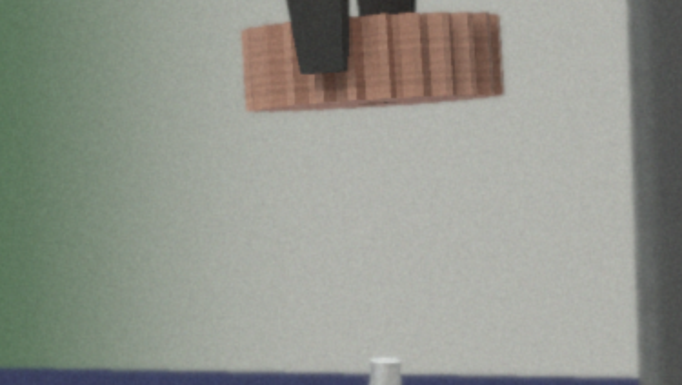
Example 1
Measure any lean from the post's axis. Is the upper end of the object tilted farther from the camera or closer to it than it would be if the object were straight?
farther

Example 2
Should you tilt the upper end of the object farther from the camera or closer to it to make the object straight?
closer

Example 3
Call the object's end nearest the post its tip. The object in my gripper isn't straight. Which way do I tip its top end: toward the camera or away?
Toward the camera.

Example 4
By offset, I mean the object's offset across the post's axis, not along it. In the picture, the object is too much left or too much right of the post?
Too much left

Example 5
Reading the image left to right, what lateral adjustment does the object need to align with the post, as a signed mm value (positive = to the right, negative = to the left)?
+2.4 mm

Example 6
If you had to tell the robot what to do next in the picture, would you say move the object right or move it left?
I'd say move it right.

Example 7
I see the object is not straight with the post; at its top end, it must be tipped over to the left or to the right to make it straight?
It must be tipped to the right.

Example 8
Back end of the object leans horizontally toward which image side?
Left
